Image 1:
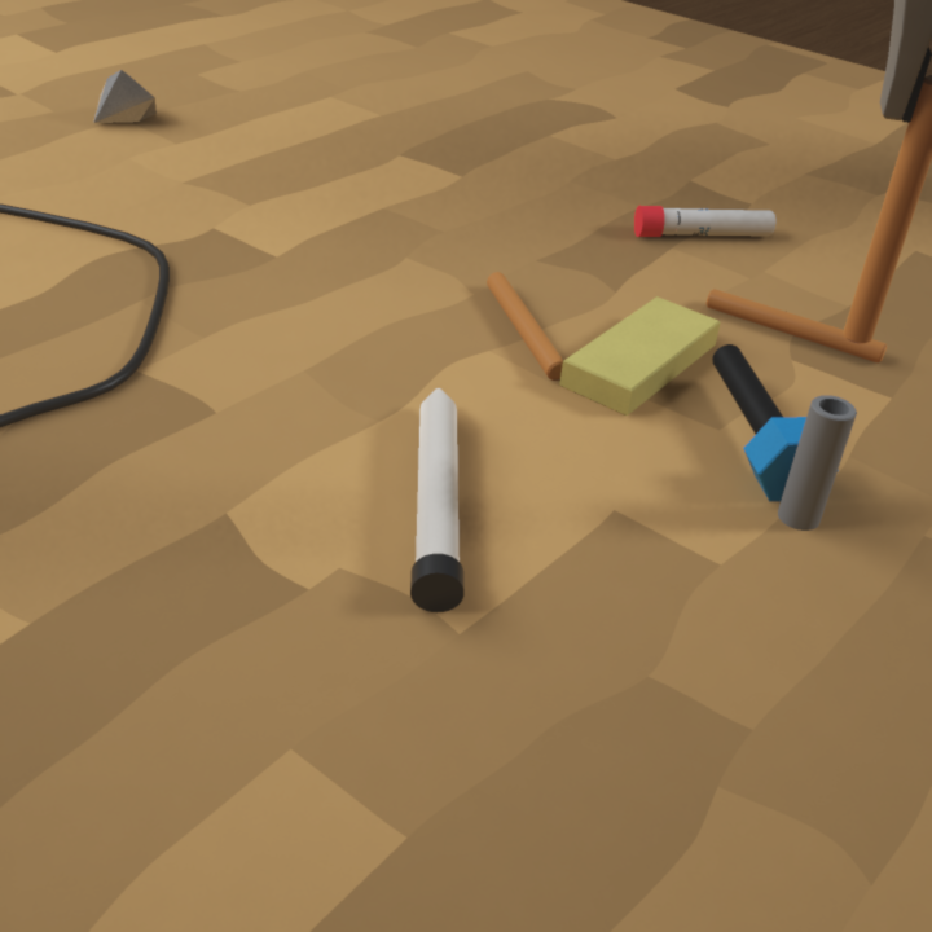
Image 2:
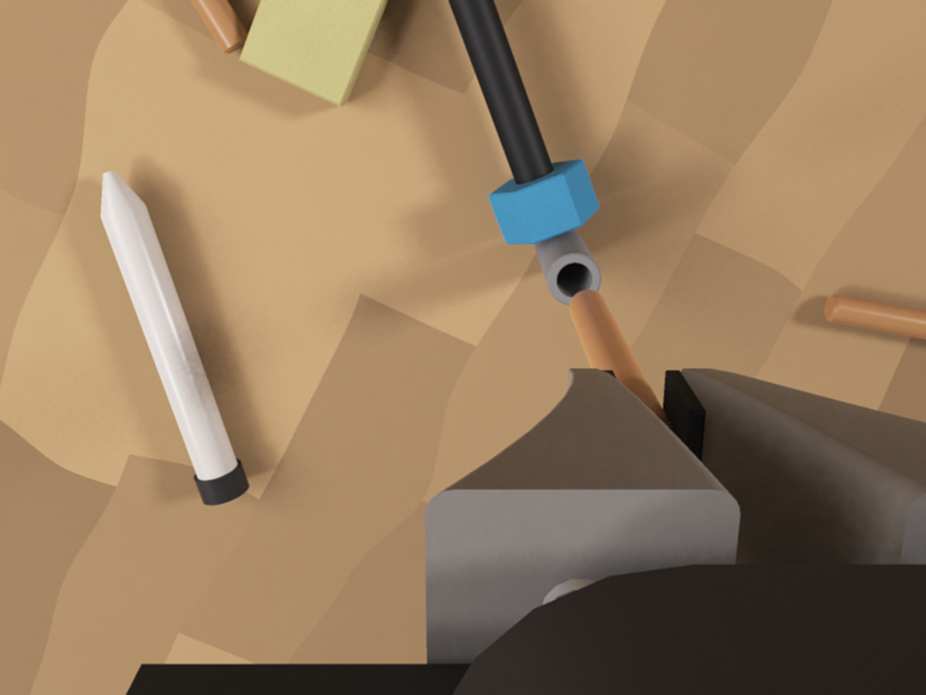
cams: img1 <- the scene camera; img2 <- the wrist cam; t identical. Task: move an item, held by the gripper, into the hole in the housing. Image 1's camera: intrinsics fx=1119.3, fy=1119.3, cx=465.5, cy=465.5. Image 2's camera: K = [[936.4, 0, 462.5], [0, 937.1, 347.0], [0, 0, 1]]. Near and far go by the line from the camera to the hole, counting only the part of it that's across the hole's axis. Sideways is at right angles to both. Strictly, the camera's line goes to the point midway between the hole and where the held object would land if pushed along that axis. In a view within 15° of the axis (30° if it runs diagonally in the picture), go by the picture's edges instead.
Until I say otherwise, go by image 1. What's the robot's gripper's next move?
It's lined up and straight, so guide it straight in.
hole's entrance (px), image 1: (834, 406)
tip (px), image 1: (856, 337)
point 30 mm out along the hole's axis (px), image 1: (866, 305)
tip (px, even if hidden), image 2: (586, 306)
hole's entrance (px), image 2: (574, 280)
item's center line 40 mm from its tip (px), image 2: (619, 376)
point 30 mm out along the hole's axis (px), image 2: (592, 319)
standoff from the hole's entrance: 20.9 mm
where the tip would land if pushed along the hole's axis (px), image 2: (574, 280)
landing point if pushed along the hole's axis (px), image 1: (834, 406)
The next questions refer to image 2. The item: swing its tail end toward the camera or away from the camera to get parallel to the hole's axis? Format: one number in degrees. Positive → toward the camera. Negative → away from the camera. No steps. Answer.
0
